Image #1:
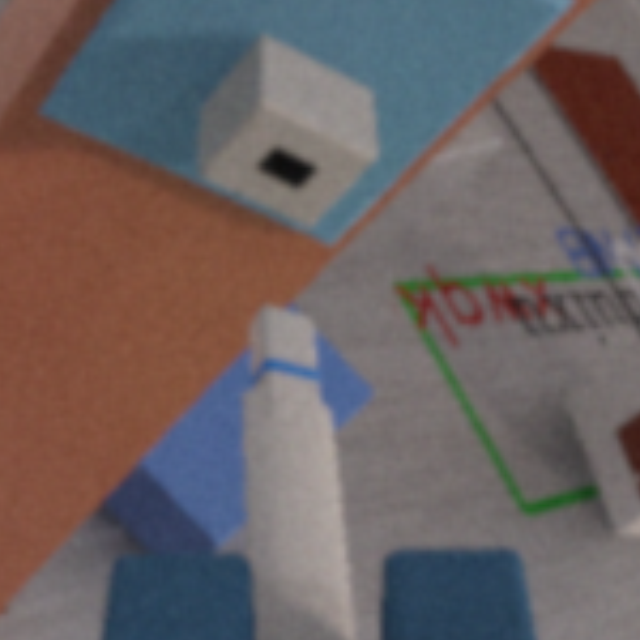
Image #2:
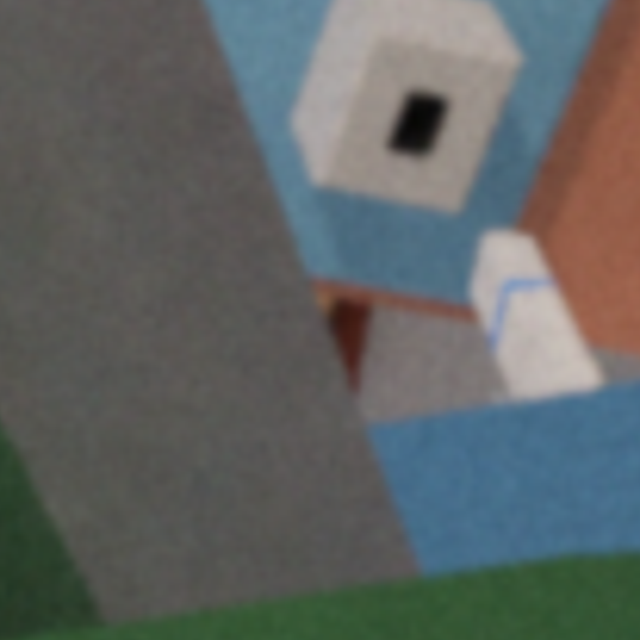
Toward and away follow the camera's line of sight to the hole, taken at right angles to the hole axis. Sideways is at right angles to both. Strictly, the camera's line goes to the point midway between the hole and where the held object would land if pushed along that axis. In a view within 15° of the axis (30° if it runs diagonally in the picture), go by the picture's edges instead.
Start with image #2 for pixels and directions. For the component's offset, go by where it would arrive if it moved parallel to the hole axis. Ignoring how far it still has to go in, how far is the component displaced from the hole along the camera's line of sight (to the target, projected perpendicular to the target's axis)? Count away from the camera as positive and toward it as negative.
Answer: +0.8 mm

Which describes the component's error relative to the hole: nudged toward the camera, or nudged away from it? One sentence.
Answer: It's nudged away from the camera.

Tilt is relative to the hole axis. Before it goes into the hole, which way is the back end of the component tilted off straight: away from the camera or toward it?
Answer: The back end is tilted 3° toward the camera.

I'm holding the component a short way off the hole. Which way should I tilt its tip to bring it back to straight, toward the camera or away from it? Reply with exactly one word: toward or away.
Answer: toward

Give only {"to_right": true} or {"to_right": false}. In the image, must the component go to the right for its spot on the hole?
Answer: {"to_right": false}

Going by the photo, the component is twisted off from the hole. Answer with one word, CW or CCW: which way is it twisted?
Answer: CCW

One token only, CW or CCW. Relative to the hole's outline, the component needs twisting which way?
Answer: CW
